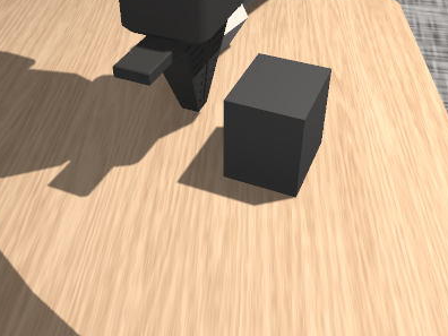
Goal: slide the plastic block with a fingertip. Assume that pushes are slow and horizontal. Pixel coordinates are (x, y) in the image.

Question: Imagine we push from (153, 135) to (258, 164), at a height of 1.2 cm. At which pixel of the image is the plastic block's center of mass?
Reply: (276, 123)

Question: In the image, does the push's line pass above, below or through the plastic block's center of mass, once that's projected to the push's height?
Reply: Below it

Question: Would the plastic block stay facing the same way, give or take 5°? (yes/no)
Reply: no
